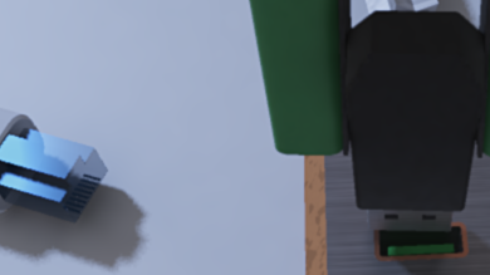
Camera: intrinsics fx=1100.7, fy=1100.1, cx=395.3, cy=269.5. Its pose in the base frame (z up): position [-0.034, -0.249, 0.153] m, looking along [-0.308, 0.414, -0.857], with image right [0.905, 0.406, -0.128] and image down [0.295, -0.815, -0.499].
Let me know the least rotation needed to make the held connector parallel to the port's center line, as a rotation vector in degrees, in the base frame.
[-11, -5, 2]
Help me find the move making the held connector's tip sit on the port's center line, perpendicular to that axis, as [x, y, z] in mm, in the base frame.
[2.6, -1.8, -0.2]
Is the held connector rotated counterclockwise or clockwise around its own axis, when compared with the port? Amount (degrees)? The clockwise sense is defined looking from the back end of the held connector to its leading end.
Clockwise, 4 deg
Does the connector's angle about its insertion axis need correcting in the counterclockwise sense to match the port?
Yes.
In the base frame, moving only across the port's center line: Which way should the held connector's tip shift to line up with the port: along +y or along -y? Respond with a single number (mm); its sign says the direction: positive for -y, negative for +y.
2
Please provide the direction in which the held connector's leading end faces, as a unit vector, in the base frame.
[-0.20, 0.14, -0.97]
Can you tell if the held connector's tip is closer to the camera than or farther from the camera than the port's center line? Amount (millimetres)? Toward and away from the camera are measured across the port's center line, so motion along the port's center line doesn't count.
Farther, 3 mm
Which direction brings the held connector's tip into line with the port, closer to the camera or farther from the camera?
Closer
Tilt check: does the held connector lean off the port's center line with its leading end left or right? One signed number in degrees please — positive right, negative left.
-1
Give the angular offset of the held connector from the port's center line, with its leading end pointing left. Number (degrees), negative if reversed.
1
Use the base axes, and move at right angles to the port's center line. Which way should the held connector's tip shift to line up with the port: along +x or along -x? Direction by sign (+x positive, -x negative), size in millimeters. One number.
3
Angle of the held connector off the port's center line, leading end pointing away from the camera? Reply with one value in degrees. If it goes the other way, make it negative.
12
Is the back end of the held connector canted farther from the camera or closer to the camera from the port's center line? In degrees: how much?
Closer, 12 deg
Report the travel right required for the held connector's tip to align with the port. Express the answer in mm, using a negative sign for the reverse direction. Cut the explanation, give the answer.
2
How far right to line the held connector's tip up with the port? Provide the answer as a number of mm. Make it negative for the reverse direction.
2
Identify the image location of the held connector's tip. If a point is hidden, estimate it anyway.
(409, 216)
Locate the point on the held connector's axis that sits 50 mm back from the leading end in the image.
(415, 40)
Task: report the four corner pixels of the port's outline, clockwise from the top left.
(378, 229), (461, 225), (463, 253), (379, 257)
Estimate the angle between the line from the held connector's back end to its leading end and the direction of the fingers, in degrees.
31 deg
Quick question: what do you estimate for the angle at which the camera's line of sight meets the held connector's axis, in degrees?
21 deg
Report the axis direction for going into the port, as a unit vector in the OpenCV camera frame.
[0.00, 0.51, 0.86]
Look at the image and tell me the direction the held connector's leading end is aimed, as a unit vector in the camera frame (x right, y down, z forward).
[0.00, 0.31, 0.95]
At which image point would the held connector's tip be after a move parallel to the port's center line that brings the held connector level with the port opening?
(409, 225)
